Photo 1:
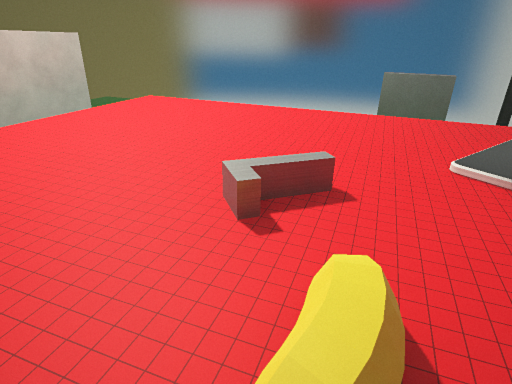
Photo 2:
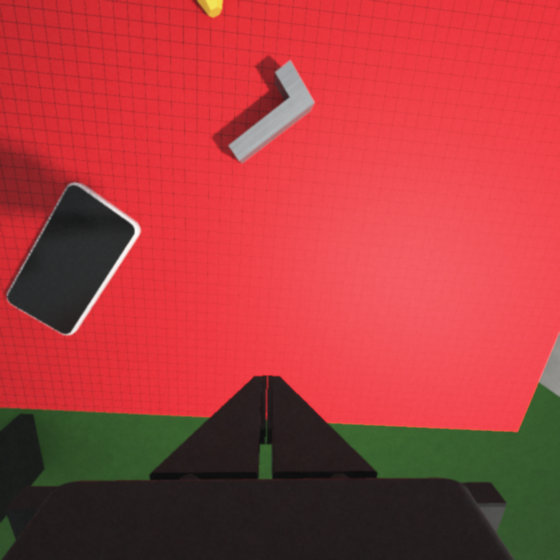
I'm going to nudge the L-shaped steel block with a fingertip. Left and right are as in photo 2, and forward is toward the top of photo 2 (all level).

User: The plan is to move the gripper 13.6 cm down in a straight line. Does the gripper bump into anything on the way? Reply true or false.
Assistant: false
